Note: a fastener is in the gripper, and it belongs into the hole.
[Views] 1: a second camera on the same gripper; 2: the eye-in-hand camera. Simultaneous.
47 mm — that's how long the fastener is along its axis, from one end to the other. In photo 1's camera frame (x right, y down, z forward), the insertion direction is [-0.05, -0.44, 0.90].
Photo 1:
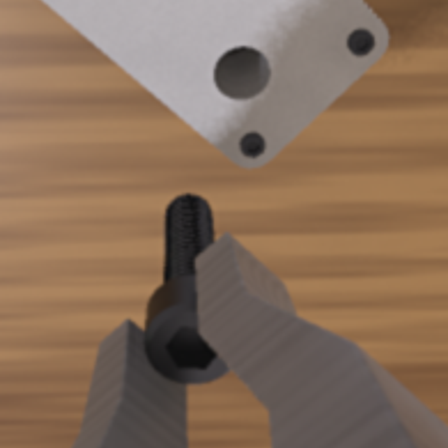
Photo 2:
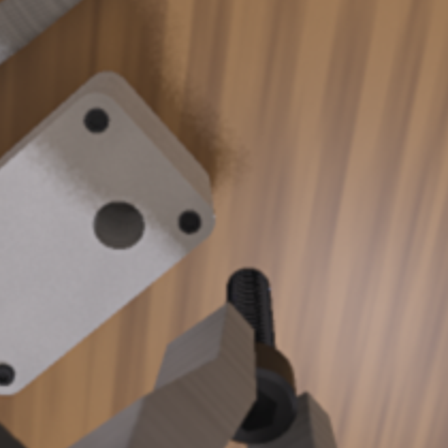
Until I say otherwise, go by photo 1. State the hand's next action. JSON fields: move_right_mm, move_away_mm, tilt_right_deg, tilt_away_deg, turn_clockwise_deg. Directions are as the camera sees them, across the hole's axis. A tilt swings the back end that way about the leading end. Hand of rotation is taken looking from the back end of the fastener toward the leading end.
{"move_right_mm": 16.5, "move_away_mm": -26.6, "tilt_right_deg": 2, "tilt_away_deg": 4, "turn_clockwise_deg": 0}
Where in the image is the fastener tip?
(188, 213)
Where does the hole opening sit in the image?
(242, 73)
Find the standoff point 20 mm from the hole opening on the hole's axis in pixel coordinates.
(256, 114)
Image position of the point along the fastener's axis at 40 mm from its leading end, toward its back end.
(192, 322)
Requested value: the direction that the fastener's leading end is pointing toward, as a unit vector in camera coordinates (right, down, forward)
[0.00, -0.38, 0.92]
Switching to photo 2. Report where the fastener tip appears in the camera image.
(248, 286)
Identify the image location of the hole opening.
(118, 225)
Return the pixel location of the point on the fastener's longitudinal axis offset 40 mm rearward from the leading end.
(251, 386)
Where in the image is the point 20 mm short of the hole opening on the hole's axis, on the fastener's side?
(112, 259)
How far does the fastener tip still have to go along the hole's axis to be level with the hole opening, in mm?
3.0 mm
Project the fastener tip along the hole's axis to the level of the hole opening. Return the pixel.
(246, 281)
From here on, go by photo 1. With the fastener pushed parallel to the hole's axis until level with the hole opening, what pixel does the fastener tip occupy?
(187, 206)
